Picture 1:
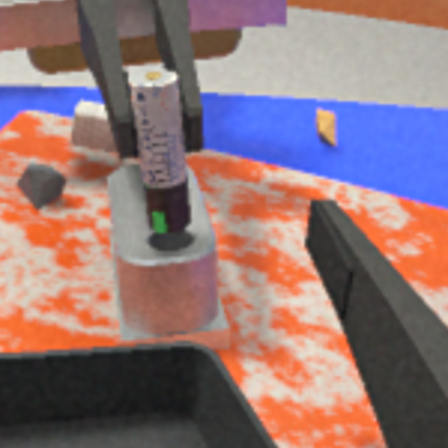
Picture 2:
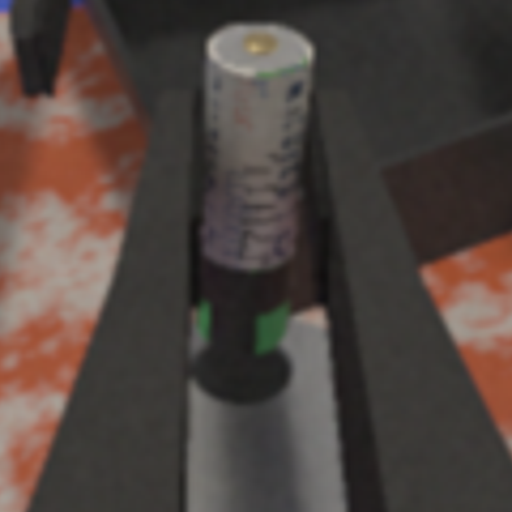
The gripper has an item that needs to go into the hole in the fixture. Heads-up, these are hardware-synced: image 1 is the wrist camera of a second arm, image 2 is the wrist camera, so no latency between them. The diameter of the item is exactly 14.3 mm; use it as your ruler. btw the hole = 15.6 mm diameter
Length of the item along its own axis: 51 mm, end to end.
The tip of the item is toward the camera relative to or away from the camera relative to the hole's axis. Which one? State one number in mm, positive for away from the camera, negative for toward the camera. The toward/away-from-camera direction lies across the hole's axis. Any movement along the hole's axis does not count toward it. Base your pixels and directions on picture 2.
2.1

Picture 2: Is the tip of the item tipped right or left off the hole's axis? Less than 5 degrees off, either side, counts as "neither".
neither
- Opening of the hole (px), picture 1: (170, 238)
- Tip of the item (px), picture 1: (170, 222)
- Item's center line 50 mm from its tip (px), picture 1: (153, 77)
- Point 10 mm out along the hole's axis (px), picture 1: (168, 211)
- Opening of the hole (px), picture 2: (241, 367)
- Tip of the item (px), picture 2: (241, 325)
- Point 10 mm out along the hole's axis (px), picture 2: (242, 319)
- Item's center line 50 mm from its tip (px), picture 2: (260, 47)
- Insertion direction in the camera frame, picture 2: [0.00, 0.84, 0.53]
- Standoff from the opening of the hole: 6.9 mm
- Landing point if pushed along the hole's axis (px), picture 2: (241, 359)
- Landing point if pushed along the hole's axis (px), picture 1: (171, 241)

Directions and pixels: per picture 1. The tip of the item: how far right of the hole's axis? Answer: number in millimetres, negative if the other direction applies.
0.2
